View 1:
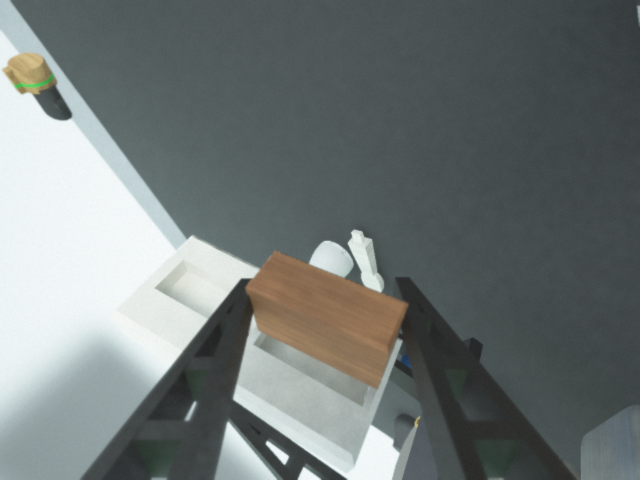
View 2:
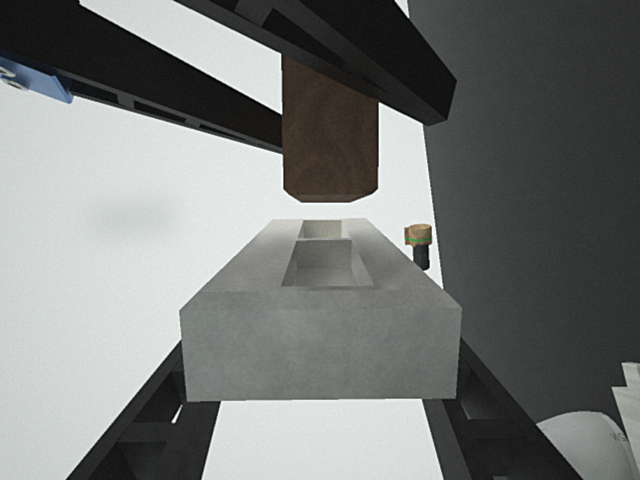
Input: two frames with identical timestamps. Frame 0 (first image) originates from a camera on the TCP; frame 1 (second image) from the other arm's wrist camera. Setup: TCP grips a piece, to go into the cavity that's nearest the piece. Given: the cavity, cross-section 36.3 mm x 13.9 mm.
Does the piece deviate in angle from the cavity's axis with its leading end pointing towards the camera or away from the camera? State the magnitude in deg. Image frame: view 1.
1.9° towards
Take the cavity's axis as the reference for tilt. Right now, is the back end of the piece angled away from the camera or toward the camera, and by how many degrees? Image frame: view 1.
Away from the camera, 1.9 degrees
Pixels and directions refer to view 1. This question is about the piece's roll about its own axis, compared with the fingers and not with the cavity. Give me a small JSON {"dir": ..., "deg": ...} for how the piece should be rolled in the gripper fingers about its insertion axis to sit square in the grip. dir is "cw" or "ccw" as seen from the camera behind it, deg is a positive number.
{"dir": "ccw", "deg": 27.2}
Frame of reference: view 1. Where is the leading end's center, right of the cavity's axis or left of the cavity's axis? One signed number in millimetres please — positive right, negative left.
1.6
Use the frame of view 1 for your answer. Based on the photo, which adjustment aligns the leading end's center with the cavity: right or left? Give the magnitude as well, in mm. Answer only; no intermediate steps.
1.6 mm left
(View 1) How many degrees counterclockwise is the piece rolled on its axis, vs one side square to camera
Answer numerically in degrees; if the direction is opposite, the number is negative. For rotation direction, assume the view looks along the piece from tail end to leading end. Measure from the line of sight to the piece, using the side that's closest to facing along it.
-27.2
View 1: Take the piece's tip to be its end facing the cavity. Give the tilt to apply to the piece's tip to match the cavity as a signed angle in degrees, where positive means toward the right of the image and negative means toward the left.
-6.3°
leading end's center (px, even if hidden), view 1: [325, 338]
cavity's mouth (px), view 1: [316, 353]
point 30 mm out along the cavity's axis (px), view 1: [326, 305]
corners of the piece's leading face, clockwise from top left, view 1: [283, 299], [391, 347], [375, 387], [262, 330]
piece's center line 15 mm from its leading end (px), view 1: [325, 310]
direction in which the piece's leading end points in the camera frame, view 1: [0.01, 0.68, 0.73]
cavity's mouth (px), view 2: [325, 257]
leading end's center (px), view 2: [327, 199]
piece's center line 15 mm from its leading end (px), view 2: [327, 119]
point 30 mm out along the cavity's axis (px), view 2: [324, 98]
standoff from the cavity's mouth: 11.5 mm
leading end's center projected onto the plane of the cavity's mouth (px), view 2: [328, 258]
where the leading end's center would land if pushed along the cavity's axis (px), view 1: [321, 354]
